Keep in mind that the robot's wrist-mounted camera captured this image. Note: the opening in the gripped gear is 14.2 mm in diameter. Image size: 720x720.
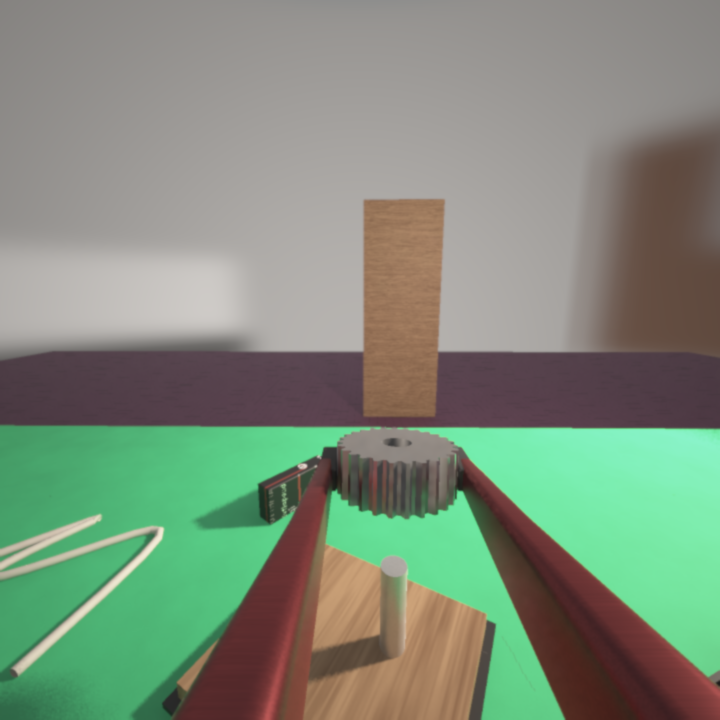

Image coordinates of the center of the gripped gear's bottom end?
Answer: [395, 488]

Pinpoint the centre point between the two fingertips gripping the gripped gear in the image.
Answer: [392, 456]

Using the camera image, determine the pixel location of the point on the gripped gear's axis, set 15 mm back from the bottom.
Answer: [396, 457]

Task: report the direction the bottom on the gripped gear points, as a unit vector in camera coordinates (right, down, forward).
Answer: [-0.02, 1.00, 0.05]

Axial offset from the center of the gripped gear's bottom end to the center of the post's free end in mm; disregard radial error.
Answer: 42.4 mm

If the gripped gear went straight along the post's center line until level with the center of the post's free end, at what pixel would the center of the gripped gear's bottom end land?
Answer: [393, 565]

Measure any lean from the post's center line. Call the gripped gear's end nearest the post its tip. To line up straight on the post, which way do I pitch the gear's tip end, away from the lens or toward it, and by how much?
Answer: Away from the lens, 9°

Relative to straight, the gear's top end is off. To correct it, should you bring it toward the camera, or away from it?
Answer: toward

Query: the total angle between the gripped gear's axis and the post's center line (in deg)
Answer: 9
